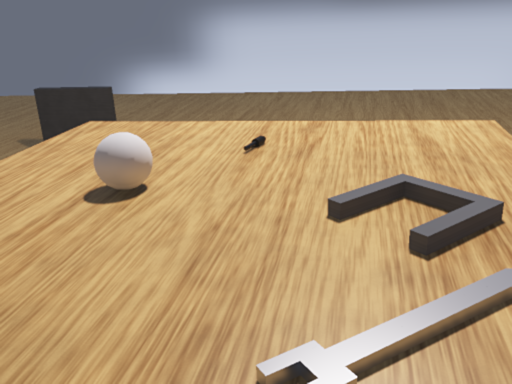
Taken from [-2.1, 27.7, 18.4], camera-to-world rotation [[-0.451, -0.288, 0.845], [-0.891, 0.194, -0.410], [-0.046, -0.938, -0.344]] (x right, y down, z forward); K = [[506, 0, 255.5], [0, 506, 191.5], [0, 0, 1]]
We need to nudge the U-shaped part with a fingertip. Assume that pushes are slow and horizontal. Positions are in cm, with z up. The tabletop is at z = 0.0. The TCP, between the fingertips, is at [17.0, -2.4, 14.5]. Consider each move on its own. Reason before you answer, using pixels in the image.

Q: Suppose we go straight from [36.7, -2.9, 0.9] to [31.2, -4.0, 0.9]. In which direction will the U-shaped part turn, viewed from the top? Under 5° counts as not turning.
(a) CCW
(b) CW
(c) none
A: Center of mass: [420, 205]
Path: [360, 185] to [407, 199]
Looking along the push, its line passes 0.2 cm left of the center of mass.
That leaves almost no lever to turn it.
Answer: c

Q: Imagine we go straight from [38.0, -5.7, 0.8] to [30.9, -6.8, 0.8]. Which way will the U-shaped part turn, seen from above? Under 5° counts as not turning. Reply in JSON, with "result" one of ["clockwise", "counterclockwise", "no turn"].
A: Center of mass: [420, 205]
Path: [374, 178] to [431, 195]
Looking along the push, its line passes 2.8 cm left of the center of mass.
Pushing on the left turns it clockwise.
Answer: {"result": "clockwise"}

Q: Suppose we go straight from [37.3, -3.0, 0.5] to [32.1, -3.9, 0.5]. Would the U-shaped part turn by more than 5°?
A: Center of mass: [420, 205]
Path: [358, 187] to [398, 201]
Looking along the push, its line passes 0.1 cm left of the center of mass.
That leaves almost no lever to turn it.
Answer: No

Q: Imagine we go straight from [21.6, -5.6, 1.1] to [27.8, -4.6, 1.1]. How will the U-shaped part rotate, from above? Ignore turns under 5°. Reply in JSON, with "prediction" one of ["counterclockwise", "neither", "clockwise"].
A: Center of mass: [420, 205]
Path: [509, 230] to [439, 207]
Looking along the push, its line passes 0.1 cm right of the center of mass.
That leaves almost no lever to turn it.
Answer: {"prediction": "neither"}

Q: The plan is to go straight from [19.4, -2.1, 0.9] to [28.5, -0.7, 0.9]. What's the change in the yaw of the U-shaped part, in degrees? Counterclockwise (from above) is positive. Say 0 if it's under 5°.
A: Center of mass: [420, 205]
Path: [502, 254] to [399, 217]
Looking along the push, its line passes 3.6 cm left of the center of mass.
Pushing on the left turns it clockwise.
Answer: -24

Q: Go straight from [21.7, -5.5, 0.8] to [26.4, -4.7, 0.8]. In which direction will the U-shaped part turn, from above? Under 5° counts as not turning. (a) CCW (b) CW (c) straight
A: Center of mass: [420, 205]
Path: [506, 233] to [452, 215]
The line of the push goes through the center of mass.
That leaves almost no lever to turn it.
Answer: c
